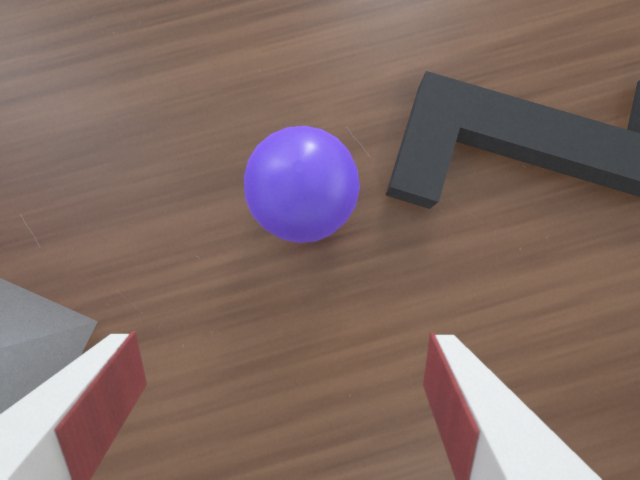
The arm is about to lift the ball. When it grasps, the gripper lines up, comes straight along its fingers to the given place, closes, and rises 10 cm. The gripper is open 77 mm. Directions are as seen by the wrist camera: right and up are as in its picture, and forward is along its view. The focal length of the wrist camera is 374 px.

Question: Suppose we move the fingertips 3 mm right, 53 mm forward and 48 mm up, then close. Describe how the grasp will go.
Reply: It's held firmly, and lifts cleanly.

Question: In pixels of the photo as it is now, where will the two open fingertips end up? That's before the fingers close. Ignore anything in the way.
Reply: (209, 202) and (396, 202)
